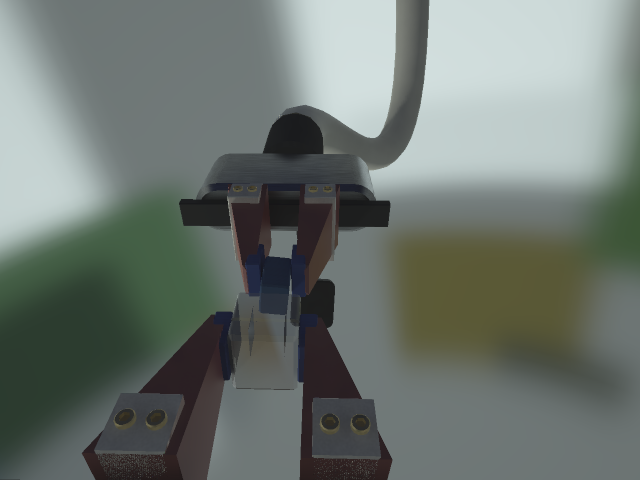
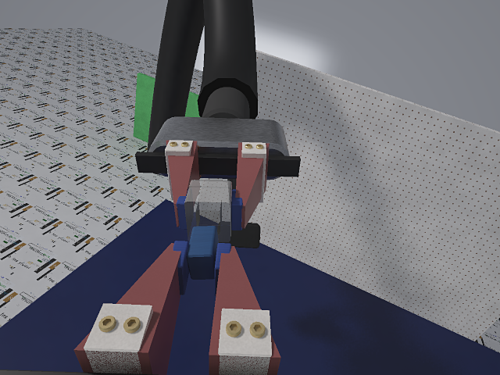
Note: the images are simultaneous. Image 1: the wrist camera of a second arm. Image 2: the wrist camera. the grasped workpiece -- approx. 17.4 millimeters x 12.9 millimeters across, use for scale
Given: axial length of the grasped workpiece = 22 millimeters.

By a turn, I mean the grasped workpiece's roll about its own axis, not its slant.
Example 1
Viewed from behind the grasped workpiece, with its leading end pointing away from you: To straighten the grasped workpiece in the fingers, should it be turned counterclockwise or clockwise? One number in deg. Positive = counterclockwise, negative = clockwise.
-7

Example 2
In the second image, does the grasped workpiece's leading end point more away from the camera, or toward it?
away
